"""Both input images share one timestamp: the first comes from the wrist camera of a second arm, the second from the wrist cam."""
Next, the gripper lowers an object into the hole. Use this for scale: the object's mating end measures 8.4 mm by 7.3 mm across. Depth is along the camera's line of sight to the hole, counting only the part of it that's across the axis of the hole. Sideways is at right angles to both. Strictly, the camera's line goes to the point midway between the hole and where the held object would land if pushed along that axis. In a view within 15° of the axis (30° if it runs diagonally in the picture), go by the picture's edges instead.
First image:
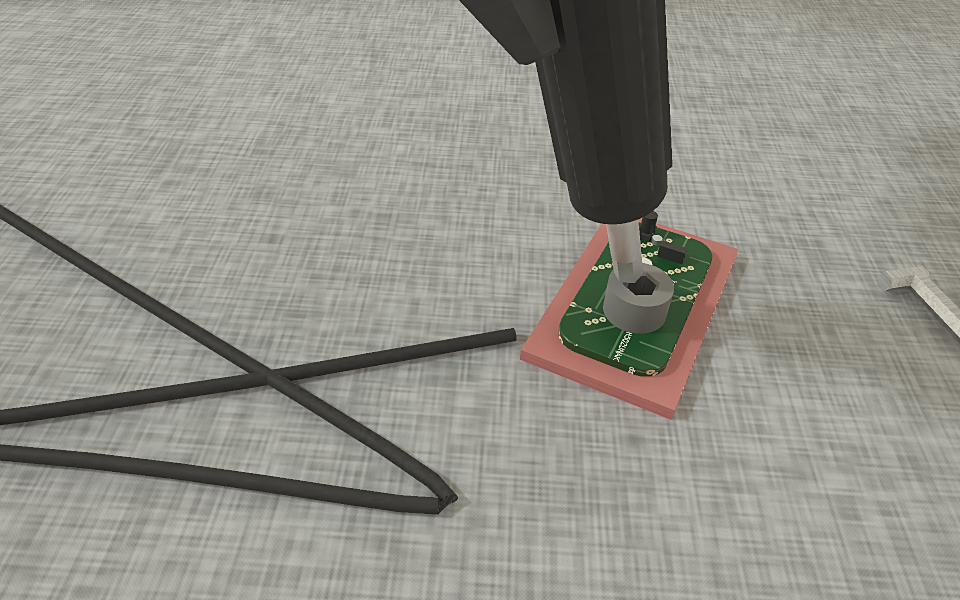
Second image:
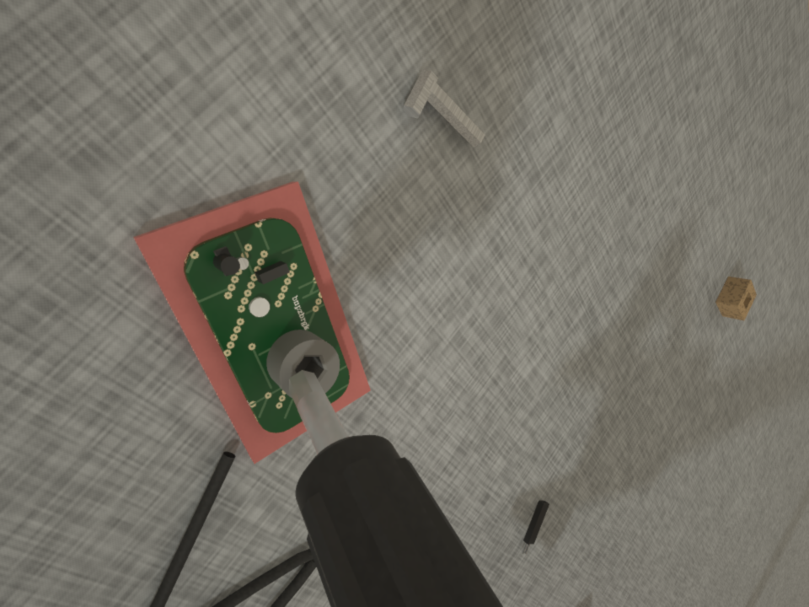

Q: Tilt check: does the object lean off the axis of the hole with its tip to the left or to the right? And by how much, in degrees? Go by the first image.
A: right, 12 degrees
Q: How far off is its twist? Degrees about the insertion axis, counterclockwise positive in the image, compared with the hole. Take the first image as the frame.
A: -16
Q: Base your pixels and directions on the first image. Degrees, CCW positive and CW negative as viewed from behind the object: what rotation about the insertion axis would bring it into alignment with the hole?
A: 16°
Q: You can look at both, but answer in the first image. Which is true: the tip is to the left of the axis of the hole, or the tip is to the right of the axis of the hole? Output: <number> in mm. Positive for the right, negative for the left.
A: -4.1
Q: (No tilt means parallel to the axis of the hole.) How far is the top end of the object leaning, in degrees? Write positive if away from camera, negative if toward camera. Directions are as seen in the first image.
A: -13°
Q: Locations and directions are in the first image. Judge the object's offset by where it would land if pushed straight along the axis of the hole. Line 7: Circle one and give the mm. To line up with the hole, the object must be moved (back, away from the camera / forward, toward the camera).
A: Forward, toward the camera, 0.6 mm
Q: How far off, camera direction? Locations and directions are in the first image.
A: 0.6 mm too far from the camera.
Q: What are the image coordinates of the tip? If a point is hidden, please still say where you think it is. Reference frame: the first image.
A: (628,273)
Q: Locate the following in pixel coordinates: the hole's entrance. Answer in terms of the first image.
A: (641,283)
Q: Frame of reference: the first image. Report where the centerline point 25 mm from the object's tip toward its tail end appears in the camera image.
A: (621,215)
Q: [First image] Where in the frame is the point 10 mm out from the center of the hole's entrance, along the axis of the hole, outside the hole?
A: (647,257)
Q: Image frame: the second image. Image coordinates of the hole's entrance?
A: (310,370)
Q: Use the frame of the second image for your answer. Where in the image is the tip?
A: (301,380)
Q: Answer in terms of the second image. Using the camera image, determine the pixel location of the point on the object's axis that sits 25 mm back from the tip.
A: (332,443)
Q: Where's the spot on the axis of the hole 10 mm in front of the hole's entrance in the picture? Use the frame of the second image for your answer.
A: (325,382)
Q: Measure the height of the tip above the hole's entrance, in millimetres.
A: 2.1 mm
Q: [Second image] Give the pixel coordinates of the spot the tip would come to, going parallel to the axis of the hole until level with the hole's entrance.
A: (298,377)
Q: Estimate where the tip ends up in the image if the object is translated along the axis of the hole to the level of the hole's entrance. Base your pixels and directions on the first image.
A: (627,279)
